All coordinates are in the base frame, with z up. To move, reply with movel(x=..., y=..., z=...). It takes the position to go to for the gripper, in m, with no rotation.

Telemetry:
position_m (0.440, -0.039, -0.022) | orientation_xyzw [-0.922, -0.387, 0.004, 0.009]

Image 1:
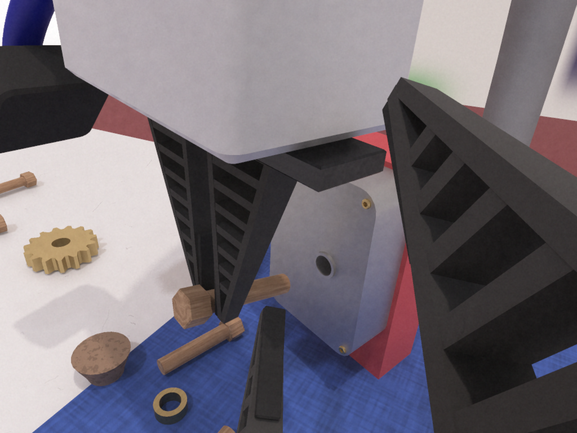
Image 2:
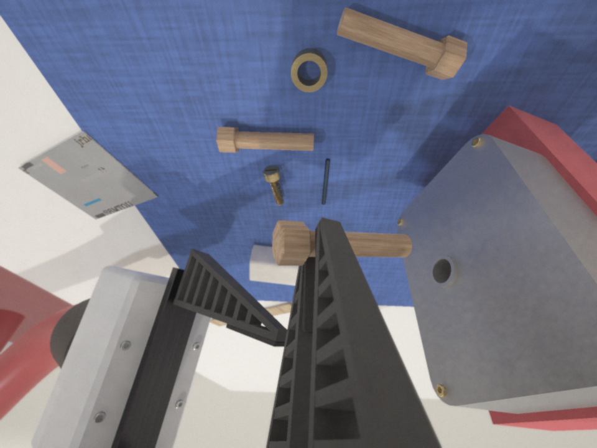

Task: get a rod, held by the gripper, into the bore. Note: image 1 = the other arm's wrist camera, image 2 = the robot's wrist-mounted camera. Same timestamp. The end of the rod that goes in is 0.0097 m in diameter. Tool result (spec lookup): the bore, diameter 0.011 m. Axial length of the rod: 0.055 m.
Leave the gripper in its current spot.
movel(x=0.440, y=-0.039, z=-0.022)
